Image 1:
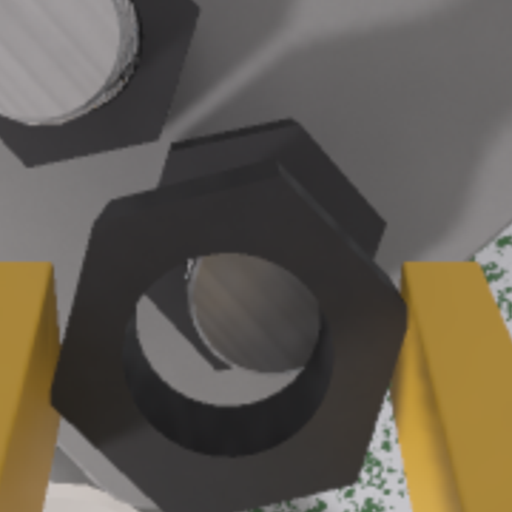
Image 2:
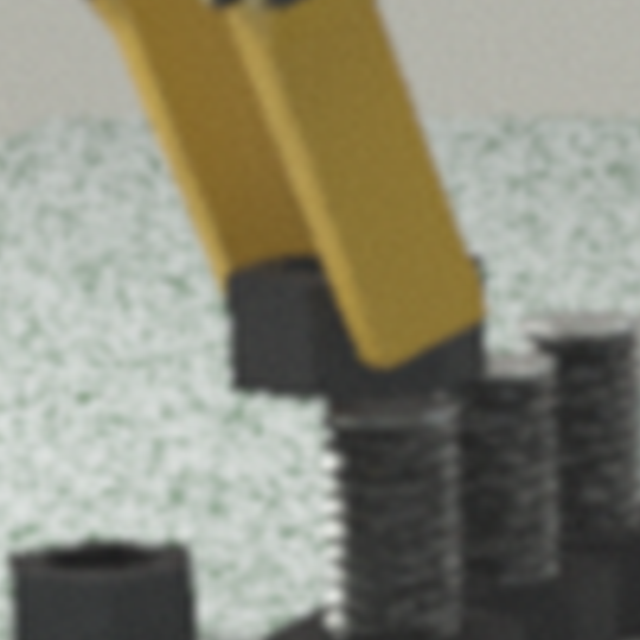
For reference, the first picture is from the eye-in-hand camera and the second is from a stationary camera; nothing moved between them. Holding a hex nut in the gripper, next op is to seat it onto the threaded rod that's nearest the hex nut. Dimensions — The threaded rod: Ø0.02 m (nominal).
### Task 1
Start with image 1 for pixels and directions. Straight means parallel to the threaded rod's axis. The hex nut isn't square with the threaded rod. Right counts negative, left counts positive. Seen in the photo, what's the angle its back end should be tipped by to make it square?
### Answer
-2°
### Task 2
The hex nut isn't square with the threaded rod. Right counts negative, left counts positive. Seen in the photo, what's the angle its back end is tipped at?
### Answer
2°
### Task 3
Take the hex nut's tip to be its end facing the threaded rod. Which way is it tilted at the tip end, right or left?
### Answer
right
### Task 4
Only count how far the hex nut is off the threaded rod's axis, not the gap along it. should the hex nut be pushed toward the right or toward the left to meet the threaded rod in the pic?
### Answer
toward the right
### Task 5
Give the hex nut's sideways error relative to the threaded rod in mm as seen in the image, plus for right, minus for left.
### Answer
-5.2 mm
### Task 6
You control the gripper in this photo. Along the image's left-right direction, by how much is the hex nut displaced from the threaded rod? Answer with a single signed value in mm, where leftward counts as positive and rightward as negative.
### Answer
+5.2 mm
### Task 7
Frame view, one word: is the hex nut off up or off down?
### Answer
down
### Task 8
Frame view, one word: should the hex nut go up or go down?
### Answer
up
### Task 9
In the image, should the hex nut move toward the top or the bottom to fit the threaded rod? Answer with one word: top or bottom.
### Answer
top
